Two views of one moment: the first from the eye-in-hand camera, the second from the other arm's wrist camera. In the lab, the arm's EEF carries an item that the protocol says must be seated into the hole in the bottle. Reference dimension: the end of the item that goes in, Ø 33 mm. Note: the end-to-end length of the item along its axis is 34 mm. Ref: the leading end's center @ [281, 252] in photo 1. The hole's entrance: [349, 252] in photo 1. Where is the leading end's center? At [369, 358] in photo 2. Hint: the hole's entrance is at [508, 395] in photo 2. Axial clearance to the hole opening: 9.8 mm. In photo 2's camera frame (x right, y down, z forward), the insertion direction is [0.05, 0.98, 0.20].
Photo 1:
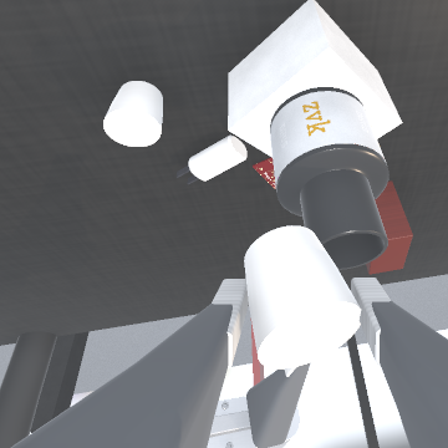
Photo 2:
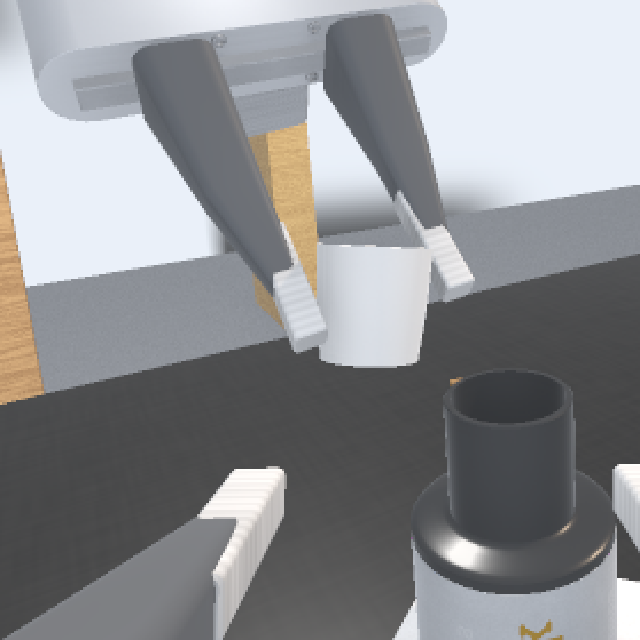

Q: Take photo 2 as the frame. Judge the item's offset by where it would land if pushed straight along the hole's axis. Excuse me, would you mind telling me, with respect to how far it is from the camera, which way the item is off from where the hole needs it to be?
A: Too far from the camera
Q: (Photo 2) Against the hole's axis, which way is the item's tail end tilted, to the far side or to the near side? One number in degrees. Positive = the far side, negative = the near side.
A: 14
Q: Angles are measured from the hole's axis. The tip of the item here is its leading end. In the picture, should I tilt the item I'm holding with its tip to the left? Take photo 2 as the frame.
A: No
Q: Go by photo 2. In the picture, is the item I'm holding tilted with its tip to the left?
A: Yes
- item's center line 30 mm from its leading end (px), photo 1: [308, 325]
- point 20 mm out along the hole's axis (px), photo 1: [359, 294]
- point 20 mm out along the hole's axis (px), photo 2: [505, 330]
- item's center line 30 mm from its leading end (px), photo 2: [374, 258]
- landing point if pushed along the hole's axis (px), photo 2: [371, 388]
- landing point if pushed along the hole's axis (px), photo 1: [279, 230]
